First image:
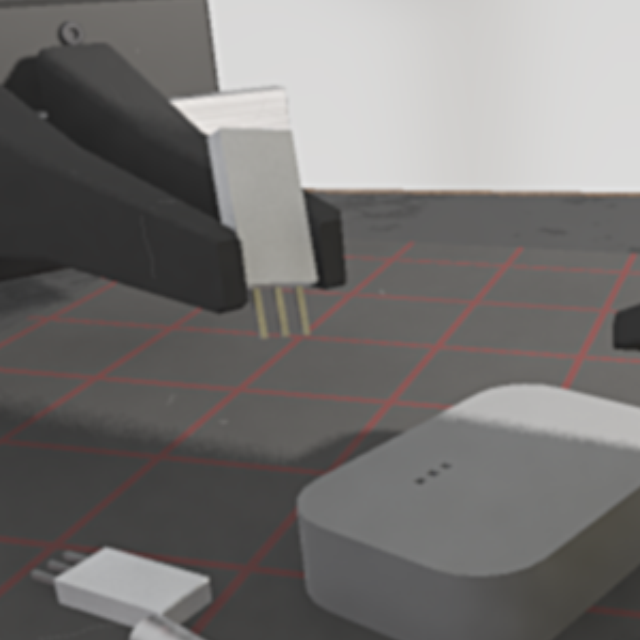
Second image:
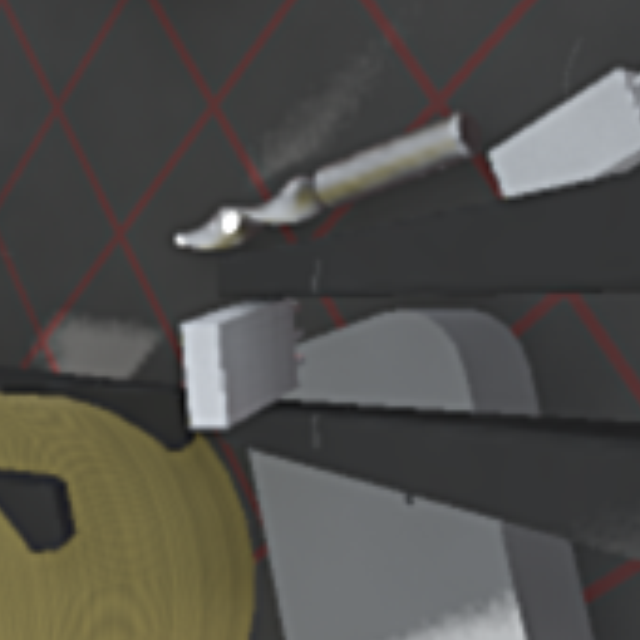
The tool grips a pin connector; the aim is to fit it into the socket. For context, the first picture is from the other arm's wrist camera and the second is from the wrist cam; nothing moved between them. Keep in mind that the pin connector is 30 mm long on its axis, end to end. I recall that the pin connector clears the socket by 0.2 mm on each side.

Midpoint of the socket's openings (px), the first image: [433, 473]
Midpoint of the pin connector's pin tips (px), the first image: [284, 336]
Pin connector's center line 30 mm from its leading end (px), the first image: [250, 134]
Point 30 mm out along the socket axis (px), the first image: [424, 301]
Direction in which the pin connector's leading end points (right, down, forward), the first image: [0.15, 0.98, 0.09]
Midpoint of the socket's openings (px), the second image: [403, 476]
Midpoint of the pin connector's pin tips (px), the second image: [299, 333]
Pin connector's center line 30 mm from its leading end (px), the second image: [204, 375]
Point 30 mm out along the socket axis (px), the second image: [258, 496]
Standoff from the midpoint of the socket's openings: 27.8 mm
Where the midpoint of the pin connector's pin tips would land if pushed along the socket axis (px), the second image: [433, 330]
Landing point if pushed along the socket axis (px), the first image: [303, 500]
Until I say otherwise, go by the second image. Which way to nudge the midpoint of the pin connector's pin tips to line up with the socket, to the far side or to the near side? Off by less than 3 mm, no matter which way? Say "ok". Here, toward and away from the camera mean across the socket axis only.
Far side
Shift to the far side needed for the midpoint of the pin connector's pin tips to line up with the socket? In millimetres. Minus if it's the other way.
8.0
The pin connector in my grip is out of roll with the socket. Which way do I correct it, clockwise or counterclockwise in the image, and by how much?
Counterclockwise, by 16°.
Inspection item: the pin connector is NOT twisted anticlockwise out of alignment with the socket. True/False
True
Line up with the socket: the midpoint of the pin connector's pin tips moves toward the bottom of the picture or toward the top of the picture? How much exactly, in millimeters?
Down, 21.1 mm
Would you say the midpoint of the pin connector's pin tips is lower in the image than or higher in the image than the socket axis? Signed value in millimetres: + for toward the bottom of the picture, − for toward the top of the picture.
-21.1
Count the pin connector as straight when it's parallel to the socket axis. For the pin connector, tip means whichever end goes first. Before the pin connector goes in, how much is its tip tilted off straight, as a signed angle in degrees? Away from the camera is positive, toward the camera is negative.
+22°
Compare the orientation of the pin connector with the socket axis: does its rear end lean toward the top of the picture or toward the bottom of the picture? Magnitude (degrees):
Down, 11°
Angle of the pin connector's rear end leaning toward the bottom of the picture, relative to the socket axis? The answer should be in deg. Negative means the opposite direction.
11
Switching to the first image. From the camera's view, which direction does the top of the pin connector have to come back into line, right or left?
Right
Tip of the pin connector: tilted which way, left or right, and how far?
5° to the right
